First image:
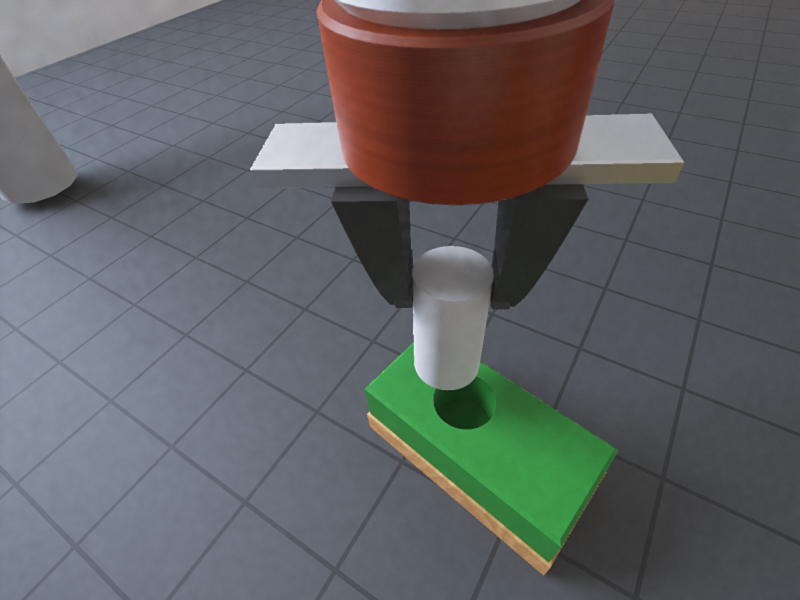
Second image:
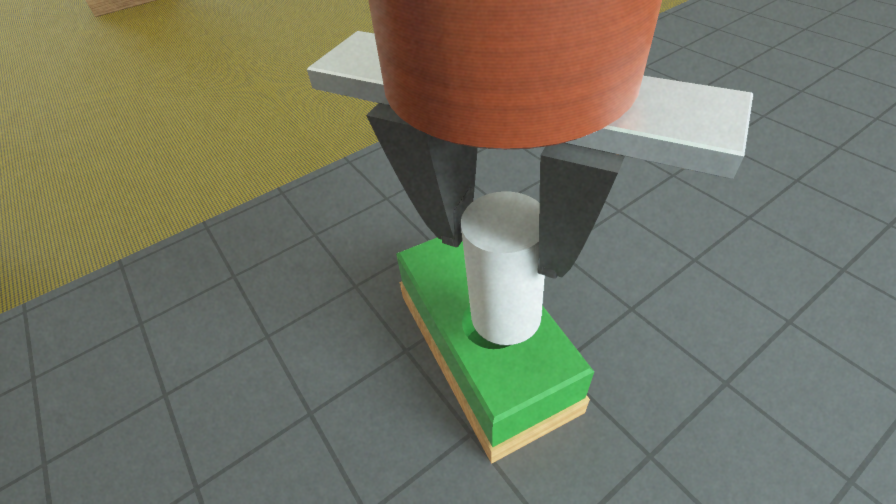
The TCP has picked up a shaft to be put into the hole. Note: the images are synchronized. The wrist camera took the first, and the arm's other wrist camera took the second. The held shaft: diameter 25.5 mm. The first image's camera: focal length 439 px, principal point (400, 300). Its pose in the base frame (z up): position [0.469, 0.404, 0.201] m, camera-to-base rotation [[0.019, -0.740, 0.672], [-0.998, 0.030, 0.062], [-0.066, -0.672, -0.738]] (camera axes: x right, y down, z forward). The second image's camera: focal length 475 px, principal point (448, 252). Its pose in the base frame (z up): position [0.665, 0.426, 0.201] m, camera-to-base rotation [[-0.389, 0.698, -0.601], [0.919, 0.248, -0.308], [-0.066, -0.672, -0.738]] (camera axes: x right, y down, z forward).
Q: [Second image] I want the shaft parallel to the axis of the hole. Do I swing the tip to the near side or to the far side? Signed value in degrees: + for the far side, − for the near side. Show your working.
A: If it were straight, the shaft would be seen about 35° from end-on
It's seen about 34° from end-on
Its top leans 35 - 34 = 1° to the near side, so its tip points to the far side
Answer: -1
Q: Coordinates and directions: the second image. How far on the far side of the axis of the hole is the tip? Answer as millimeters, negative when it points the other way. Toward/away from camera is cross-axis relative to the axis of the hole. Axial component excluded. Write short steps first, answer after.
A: The second image: tip at (505, 314), hole at (493, 321)
The first image: tip at (446, 362), hole at (464, 400)
Let g be the gap along the axis, d the offset away from the second image's camera, and s the offset to the right in the second image
s ≈ 4.7 mm
In the second image it looks 2.7 mm out along the axis: 0.56 g + 0.83 d - 0.02 s = 2.7
In the first image it looks 13.8 mm out along the axis: 0.49 g - 0.78 d - 0.39 s = 13.8
Solving: g = 18.0 mm, d = -8.8 mm
Answer: -8.8
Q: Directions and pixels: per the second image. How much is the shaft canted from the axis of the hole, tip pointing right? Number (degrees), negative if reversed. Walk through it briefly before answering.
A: Tip at (505, 314)
30 mm back along its center line: (504, 261)
If it were straight, that would be at (508, 260)
The difference has a component of 3.2 px left
At about 3.14 px/mm, that's 3.2 / 3.14 = 1.0 mm
Its top leans asin(1.0 / 30) = 2° that way, so its tip points right
Answer: 2
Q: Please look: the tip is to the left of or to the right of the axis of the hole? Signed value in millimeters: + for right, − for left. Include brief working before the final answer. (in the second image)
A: Tip at (505, 314), hole at (493, 321)
Gap along the axis ≈ 17.9 mm
Pushed straight in, it lands at (504, 340)
Its miss has a component of 11.9 px right
Scale that way ≈ 2.5 px/mm
Offset = 11.9 / 2.5 = 4.8 mm
Answer: 4.8
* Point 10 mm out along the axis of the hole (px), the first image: (465, 387)
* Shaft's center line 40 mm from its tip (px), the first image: (451, 291)
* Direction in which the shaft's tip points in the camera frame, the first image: [0.04, 0.69, 0.72]
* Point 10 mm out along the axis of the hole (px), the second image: (493, 307)
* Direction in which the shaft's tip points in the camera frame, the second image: [0.10, 0.66, 0.74]
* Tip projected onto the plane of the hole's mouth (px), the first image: (446, 386)
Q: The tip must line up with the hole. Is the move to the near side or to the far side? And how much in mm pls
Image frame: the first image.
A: Near side, 6.0 mm
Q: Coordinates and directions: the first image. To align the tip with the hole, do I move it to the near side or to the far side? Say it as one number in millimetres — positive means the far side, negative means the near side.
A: -6.0
